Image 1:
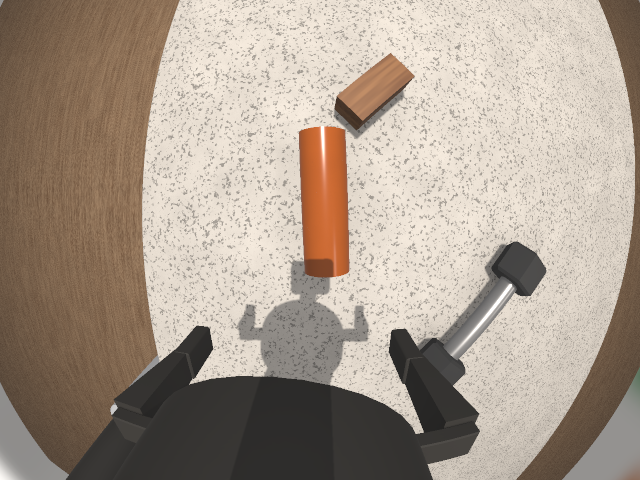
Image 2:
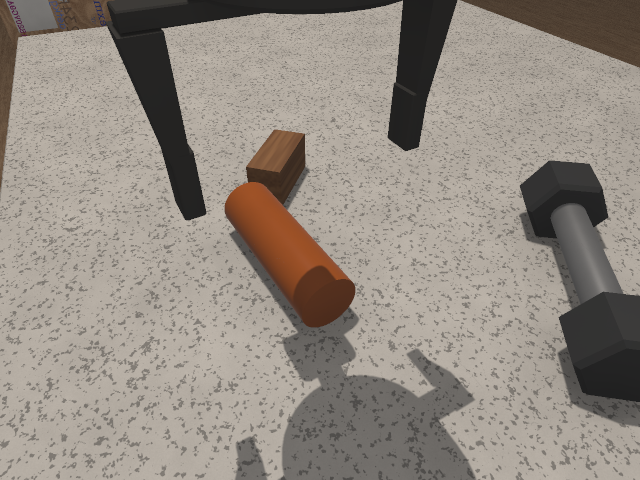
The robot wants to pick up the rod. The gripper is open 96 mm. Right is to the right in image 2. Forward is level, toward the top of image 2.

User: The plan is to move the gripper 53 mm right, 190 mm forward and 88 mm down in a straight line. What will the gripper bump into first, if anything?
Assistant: Nothing
